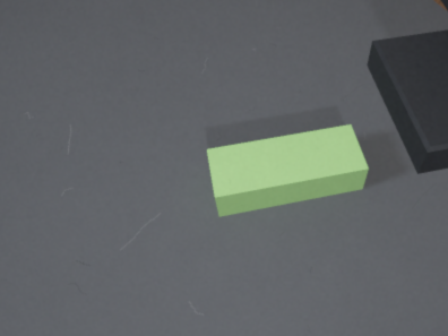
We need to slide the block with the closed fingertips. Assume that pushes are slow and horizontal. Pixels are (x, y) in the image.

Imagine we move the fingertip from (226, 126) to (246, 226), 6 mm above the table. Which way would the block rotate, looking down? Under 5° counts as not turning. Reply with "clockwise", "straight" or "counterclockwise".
counterclockwise

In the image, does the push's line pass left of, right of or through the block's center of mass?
Left of it

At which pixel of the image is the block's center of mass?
(286, 169)

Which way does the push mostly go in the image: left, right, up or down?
down
